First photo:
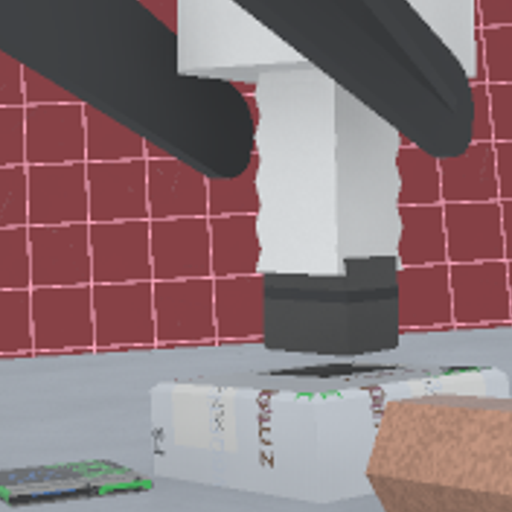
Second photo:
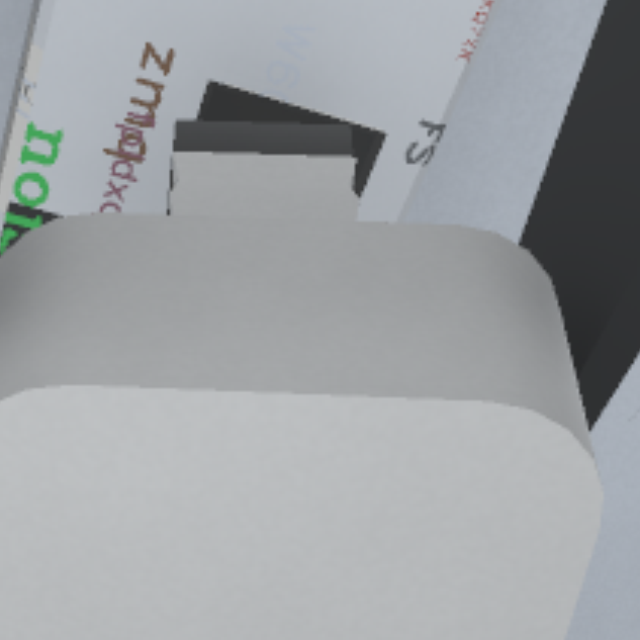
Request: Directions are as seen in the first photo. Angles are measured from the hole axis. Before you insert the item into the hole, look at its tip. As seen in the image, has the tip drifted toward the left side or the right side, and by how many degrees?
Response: The left side, 4 degrees
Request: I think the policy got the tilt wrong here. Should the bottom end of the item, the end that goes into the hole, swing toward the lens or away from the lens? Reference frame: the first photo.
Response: toward
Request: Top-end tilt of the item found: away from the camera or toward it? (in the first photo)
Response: The top end is tilted 2° toward the camera.
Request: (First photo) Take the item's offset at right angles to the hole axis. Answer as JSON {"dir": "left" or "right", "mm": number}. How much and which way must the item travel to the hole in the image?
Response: {"dir": "left", "mm": 0.6}
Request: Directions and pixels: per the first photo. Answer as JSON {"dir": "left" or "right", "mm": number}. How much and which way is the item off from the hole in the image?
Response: {"dir": "right", "mm": 0.6}
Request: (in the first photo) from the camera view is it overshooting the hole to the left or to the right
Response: to the right
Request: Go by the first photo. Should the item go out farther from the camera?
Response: Yes
